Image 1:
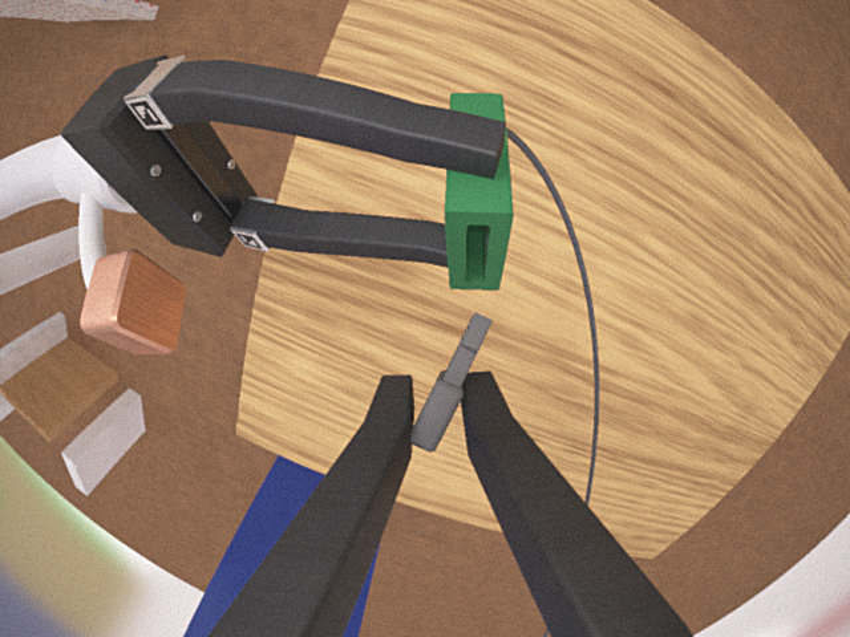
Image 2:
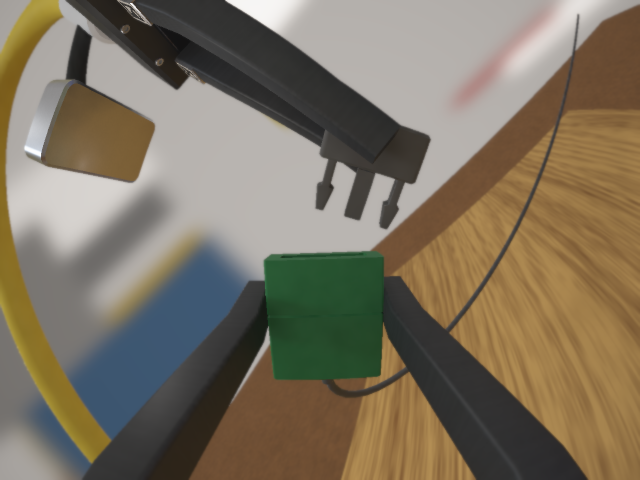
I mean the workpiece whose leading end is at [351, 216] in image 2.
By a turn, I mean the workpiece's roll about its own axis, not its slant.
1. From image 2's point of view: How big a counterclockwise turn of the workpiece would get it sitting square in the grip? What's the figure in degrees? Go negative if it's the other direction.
-3
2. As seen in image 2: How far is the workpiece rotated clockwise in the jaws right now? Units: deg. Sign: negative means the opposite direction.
-3
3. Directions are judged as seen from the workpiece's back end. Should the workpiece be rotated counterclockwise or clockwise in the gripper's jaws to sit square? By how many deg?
Clockwise, 3°
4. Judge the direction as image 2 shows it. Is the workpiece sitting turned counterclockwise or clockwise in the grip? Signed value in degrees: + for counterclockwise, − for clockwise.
+3
